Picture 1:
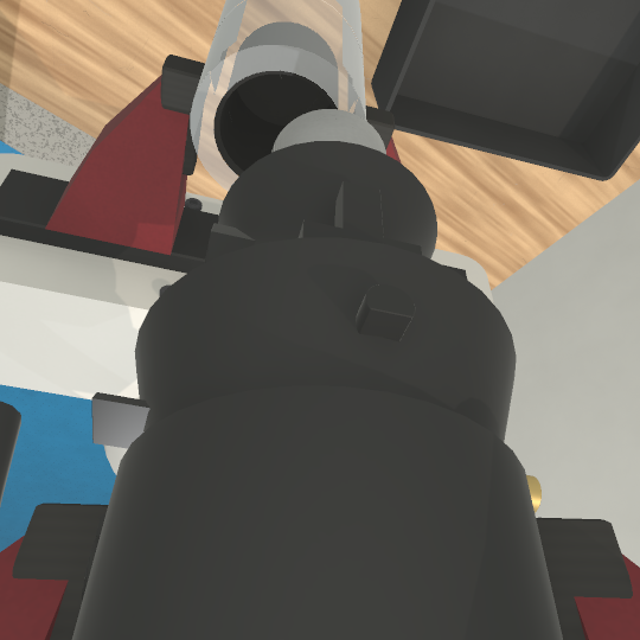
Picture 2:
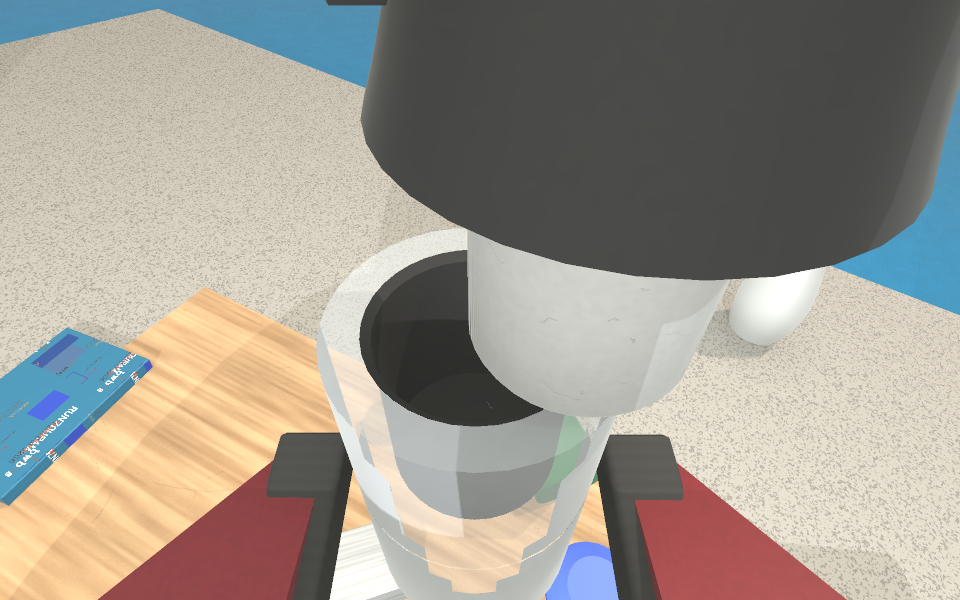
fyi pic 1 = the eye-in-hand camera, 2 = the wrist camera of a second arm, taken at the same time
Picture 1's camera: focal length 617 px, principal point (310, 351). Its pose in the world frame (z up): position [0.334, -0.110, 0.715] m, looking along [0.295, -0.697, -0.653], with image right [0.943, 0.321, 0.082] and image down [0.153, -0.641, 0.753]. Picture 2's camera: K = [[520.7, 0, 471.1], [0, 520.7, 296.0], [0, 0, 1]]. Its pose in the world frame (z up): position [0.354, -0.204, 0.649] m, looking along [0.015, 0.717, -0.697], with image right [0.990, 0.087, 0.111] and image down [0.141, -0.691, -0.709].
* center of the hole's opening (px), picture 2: (475, 324)
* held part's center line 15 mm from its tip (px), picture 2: (602, 205)
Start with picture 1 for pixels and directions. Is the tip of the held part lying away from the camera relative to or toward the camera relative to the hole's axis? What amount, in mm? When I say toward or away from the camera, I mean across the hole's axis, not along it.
away, 3.5 mm
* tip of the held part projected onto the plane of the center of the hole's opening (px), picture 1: (328, 156)
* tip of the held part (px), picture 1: (328, 160)
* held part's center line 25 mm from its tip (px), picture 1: (326, 244)
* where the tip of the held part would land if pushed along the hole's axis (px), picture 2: (574, 337)
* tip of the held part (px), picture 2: (576, 327)
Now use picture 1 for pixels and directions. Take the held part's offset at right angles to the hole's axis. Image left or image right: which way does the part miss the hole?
Image right
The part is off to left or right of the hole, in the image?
Right
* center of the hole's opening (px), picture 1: (278, 135)
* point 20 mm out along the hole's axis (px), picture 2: (475, 156)
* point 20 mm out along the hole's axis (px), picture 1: (270, 198)
